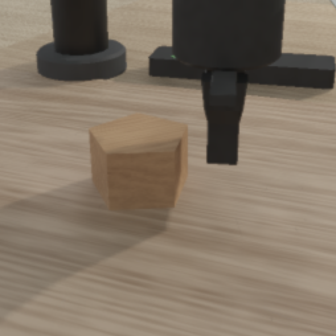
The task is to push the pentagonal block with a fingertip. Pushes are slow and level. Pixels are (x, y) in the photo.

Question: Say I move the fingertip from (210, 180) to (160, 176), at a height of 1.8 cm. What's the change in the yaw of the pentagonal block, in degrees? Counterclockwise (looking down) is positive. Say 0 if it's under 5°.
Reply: -13
